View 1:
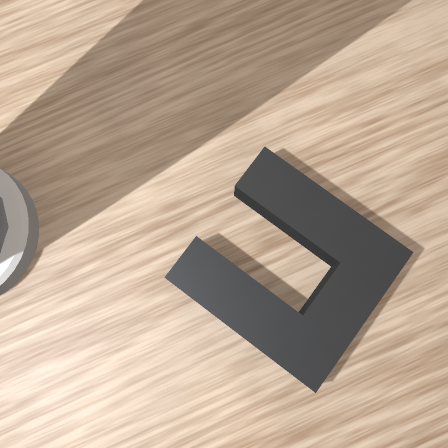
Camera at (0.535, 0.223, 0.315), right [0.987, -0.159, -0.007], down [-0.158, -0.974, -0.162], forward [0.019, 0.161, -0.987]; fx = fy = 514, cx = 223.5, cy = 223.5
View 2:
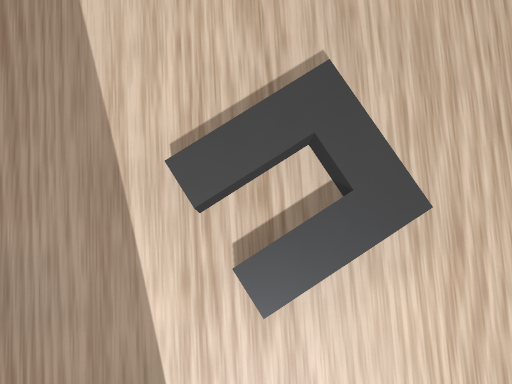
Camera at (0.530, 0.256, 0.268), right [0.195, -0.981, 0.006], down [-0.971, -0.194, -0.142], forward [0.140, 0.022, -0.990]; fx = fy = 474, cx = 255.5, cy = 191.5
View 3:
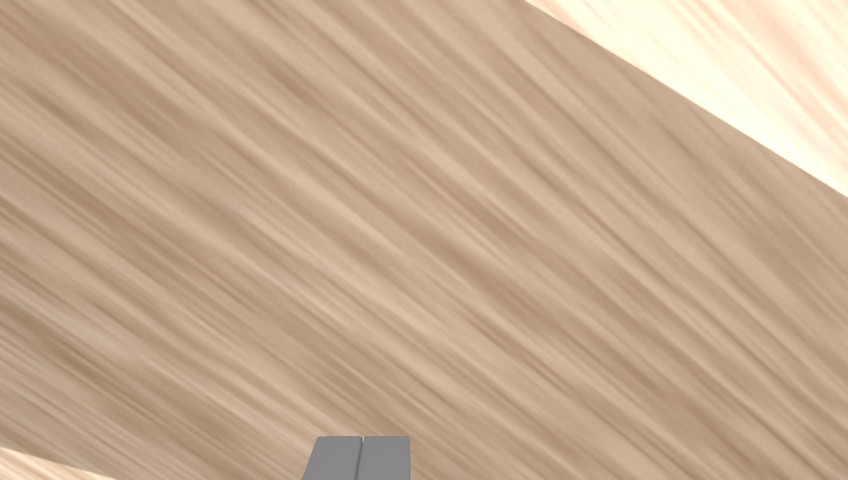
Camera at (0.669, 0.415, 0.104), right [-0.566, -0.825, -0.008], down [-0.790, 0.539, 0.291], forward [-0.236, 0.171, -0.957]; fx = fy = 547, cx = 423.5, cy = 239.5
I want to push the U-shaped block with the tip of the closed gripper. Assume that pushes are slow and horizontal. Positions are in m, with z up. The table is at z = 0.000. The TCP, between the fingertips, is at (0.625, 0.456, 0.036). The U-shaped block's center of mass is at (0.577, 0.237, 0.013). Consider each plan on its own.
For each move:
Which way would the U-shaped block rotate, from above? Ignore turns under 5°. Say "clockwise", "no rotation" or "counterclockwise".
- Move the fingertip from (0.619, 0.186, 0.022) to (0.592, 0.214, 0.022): no rotation
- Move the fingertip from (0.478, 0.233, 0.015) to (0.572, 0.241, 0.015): clockwise
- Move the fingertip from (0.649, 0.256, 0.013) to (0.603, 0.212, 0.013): clockwise
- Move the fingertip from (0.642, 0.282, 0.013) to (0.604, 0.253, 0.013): no rotation
